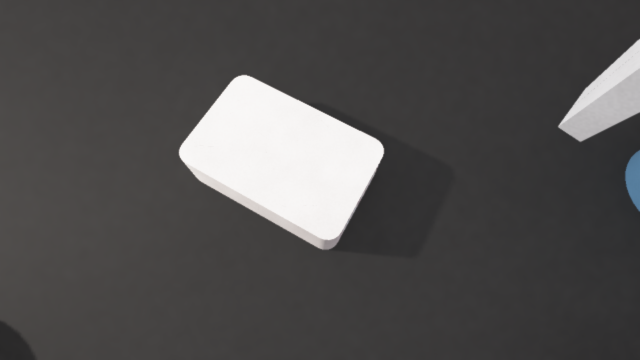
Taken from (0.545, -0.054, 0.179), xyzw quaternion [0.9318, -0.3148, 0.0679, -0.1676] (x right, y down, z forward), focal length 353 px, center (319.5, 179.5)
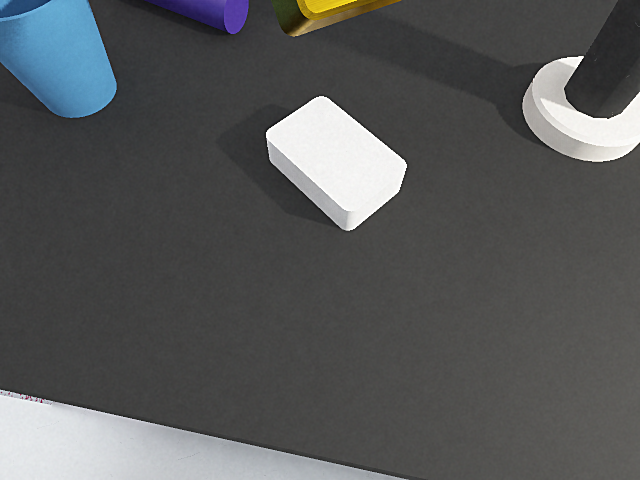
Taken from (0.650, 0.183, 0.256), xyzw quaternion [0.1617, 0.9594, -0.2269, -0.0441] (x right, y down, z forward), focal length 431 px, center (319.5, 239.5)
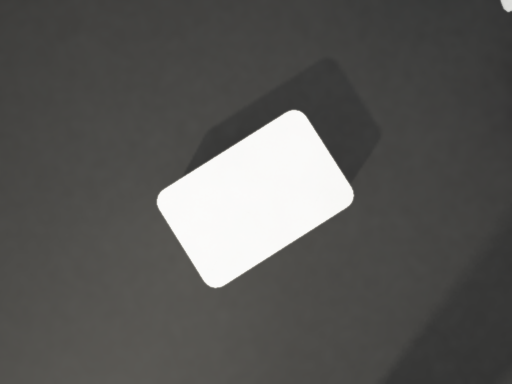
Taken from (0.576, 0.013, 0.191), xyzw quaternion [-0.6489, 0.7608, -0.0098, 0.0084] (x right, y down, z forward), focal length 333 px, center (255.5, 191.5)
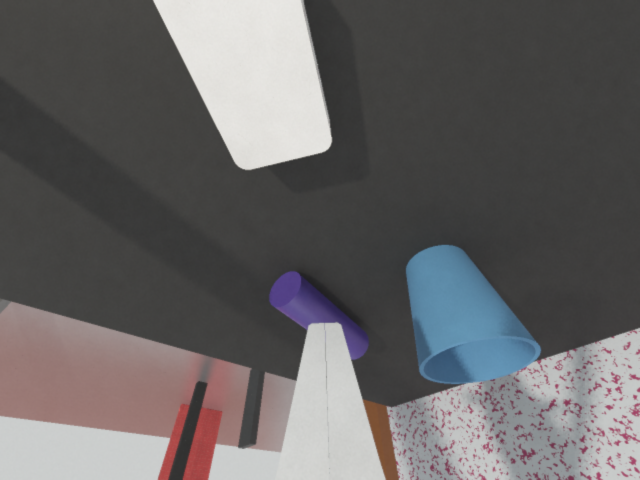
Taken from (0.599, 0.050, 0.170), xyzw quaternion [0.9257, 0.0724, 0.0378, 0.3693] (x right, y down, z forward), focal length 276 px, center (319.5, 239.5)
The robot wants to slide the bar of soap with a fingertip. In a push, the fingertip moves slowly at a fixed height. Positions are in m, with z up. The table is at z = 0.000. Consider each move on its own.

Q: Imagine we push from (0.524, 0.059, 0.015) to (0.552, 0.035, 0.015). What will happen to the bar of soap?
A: It slides along with almost no turn.

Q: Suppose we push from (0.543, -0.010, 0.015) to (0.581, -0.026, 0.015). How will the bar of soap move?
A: It slides, and turns counterclockwise by about 25° (seen from above).

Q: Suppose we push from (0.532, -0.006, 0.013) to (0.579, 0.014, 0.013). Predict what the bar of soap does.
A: It slides along with almost no turn.

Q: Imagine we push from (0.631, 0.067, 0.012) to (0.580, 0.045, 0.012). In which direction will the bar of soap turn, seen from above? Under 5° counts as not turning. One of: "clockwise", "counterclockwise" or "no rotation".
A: counterclockwise

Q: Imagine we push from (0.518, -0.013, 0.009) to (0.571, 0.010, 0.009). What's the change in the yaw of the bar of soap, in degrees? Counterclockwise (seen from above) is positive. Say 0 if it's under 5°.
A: 0

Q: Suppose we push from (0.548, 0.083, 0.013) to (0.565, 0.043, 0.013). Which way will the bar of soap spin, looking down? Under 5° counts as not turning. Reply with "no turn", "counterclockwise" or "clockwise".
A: no turn

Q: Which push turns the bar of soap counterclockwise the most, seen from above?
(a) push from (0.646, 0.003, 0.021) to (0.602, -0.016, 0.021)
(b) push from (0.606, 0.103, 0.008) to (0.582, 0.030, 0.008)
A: (b)
